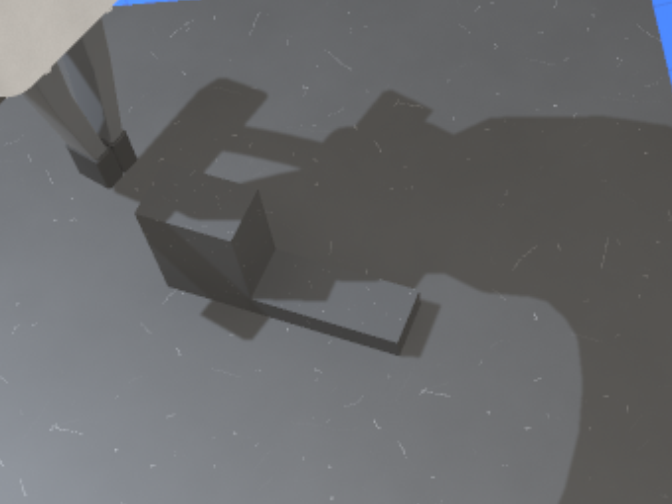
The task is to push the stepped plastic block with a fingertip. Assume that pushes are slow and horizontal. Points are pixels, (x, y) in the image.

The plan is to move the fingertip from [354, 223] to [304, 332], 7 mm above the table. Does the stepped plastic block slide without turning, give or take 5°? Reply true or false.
false

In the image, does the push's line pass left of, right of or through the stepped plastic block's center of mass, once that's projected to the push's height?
Right of it

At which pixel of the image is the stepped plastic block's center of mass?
[242, 255]

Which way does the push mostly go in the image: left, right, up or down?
down
